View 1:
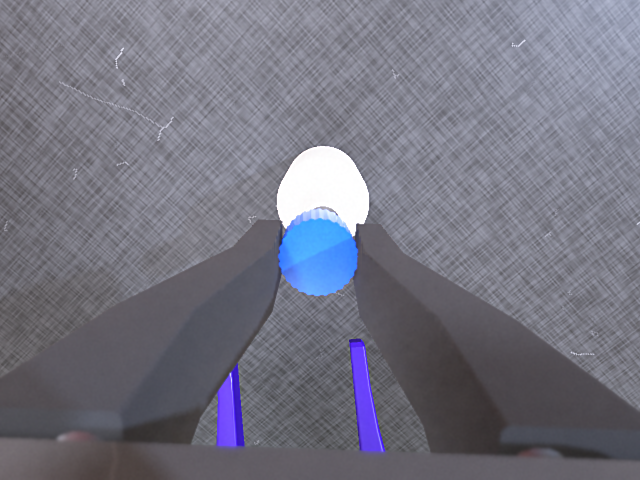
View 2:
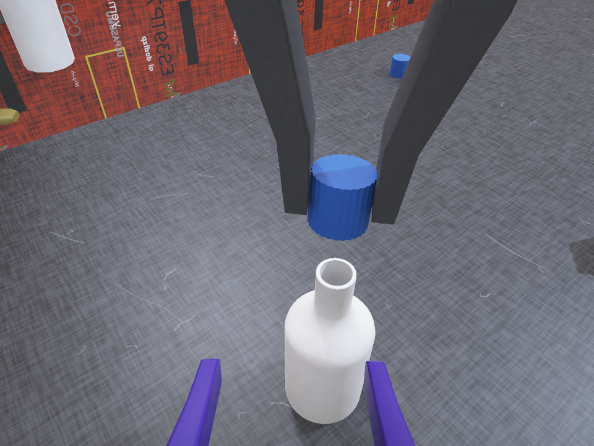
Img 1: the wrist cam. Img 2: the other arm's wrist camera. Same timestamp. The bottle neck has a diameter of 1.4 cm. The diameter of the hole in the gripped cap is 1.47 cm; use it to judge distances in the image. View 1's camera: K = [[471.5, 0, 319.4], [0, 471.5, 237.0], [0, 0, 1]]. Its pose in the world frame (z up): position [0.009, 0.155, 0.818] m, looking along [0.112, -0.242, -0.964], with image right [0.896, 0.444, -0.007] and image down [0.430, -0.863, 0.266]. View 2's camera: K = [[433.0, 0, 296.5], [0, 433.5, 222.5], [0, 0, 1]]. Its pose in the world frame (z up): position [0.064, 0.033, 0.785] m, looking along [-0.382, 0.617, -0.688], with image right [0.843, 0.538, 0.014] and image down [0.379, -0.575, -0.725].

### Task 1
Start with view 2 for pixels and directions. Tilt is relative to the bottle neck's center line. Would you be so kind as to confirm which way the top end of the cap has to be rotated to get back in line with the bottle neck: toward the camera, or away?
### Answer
Toward

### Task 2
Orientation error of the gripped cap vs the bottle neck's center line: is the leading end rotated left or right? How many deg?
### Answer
Left, 1°
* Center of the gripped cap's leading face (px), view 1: (317, 242)
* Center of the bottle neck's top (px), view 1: (322, 223)
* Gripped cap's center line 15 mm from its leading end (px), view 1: (318, 254)
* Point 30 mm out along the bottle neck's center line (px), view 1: (322, 250)
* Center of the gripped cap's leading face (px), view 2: (337, 220)
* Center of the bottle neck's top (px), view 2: (336, 272)
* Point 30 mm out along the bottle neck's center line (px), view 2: (343, 207)
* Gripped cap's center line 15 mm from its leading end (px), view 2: (343, 179)
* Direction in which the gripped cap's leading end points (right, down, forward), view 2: [-0.05, 0.78, 0.63]
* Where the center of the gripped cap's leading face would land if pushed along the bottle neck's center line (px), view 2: (332, 271)
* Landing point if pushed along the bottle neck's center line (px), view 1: (318, 222)

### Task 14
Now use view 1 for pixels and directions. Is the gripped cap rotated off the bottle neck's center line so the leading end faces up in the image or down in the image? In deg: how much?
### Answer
Down, 5°

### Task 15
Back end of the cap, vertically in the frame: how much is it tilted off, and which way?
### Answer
5°, up

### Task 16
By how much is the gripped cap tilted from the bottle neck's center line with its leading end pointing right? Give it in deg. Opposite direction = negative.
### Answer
-1
